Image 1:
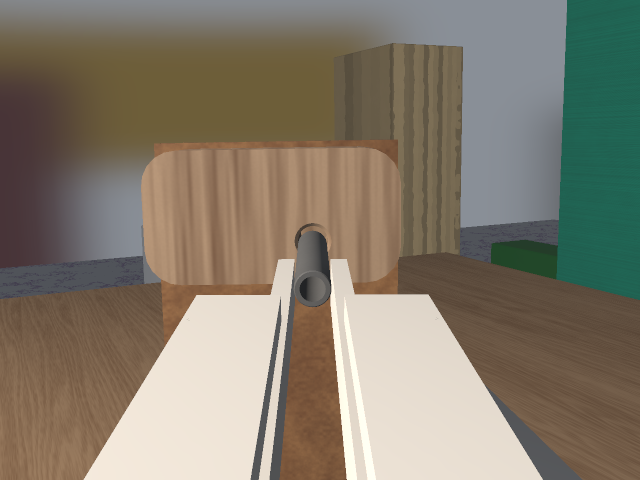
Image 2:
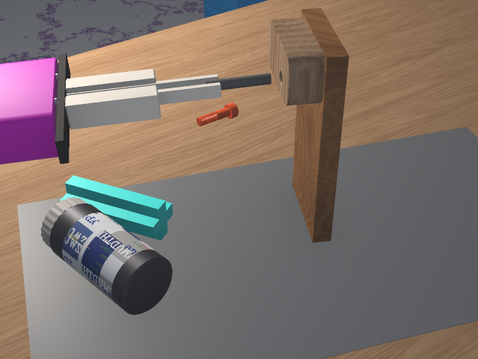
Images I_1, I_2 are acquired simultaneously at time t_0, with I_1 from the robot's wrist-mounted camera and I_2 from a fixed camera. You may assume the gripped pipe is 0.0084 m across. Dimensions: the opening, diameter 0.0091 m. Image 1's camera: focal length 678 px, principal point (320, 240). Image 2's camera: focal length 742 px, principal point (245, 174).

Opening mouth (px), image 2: (280, 78)
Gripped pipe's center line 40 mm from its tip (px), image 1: (312, 279)

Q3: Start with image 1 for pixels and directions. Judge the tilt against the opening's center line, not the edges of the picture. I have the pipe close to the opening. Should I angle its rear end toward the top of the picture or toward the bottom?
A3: Top

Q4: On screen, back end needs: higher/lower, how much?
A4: Higher, 2.4°
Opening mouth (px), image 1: (313, 241)
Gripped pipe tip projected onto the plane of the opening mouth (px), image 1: (312, 240)

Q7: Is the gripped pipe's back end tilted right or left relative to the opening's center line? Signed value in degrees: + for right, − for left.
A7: 0.9
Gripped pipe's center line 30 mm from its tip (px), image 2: (230, 83)

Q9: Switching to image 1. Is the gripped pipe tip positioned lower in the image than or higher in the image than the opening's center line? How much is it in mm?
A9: 0 mm
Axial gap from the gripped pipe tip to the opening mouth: 8 mm

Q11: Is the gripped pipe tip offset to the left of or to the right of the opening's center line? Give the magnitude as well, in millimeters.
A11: 0 mm
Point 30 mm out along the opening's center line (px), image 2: (241, 81)
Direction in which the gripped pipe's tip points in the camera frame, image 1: [-0.01, -0.19, 0.98]
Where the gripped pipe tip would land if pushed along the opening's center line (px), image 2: (280, 77)
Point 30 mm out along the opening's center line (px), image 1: (311, 259)
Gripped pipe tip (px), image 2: (270, 78)
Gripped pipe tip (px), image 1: (312, 244)
